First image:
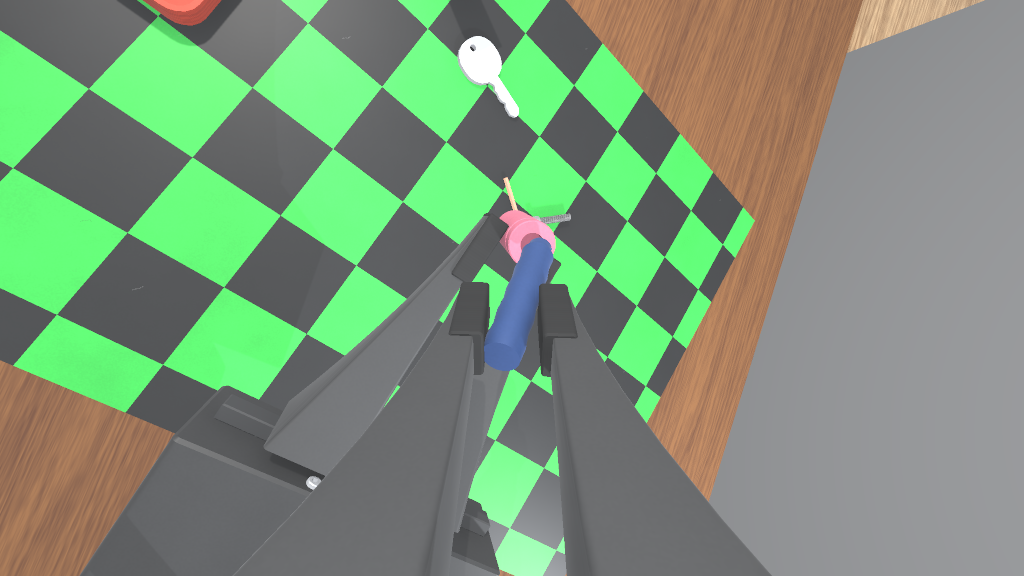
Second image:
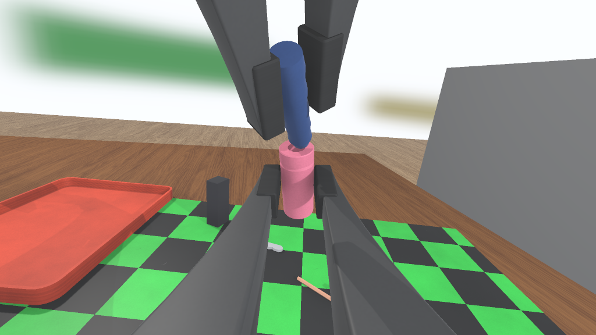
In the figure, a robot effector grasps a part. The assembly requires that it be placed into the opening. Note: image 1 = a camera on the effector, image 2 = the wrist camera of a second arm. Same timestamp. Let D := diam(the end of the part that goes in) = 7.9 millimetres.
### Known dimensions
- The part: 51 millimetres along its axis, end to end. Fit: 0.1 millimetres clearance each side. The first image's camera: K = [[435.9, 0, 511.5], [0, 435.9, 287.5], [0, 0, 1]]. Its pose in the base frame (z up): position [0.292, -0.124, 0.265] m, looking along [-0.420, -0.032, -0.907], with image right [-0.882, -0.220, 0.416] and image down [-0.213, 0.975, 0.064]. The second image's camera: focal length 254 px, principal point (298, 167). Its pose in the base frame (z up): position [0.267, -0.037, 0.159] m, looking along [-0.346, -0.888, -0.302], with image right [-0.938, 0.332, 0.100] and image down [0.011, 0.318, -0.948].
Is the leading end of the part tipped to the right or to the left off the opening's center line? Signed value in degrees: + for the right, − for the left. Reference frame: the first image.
22
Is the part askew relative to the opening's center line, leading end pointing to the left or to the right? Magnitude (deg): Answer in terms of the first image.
22 degrees right
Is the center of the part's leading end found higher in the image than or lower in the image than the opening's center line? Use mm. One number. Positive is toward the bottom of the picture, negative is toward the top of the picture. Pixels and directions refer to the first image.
0.5
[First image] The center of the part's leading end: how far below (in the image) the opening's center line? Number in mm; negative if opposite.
0.5
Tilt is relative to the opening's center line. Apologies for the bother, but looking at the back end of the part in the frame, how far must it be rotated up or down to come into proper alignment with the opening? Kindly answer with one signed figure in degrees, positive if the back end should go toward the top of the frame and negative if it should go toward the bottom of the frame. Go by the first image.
+22°
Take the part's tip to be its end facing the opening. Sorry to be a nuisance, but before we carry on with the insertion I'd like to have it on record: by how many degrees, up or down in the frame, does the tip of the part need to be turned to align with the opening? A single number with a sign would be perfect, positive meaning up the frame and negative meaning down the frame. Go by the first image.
-22°
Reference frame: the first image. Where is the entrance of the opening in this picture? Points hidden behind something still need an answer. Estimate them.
(532, 244)
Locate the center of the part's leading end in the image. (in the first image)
(540, 247)
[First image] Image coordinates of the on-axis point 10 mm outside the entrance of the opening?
(538, 249)
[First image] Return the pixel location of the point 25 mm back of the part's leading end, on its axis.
(523, 292)
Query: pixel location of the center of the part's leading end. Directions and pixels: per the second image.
(300, 141)
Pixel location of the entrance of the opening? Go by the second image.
(296, 147)
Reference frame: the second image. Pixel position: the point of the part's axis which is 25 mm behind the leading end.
(295, 109)
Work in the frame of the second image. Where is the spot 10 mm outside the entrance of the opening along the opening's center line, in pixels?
(295, 127)
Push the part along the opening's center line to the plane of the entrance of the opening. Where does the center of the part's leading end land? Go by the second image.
(301, 146)
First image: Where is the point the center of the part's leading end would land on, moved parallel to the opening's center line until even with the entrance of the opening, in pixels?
(538, 246)
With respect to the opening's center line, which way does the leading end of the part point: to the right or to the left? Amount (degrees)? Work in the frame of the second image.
5 degrees right
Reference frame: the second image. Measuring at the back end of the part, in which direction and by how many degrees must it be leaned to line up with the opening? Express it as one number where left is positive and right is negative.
-5°
